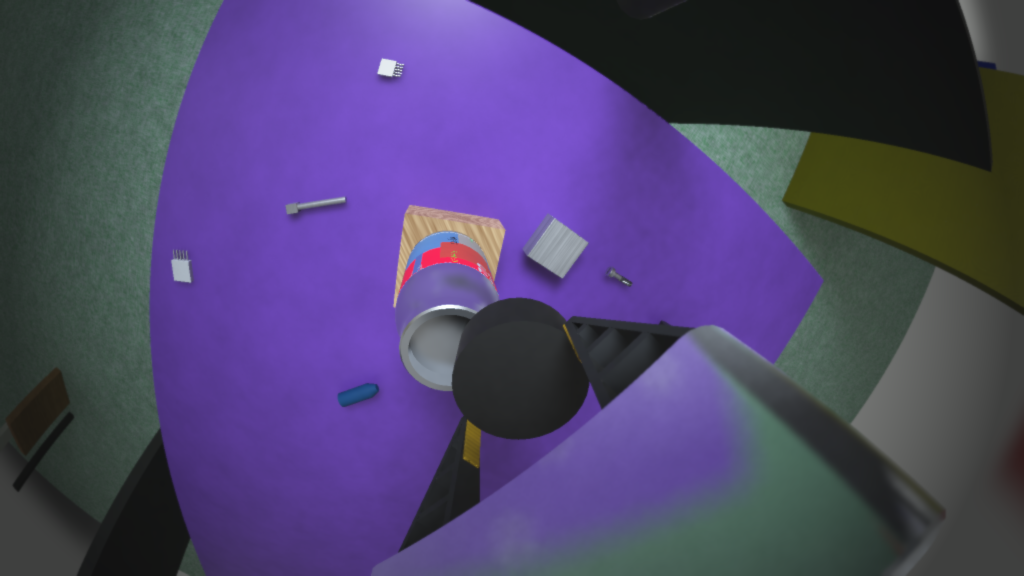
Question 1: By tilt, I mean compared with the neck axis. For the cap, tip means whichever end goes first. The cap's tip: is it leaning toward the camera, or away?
away

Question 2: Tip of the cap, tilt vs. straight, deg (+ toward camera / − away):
-8°

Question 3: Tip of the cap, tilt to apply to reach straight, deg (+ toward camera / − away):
8°

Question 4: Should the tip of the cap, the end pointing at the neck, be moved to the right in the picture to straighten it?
No

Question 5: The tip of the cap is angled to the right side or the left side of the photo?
It is angled to the right side.

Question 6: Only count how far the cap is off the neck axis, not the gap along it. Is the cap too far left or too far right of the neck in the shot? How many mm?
Right, 32.9 mm

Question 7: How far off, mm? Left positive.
-32.9 mm

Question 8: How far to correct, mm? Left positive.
32.9 mm
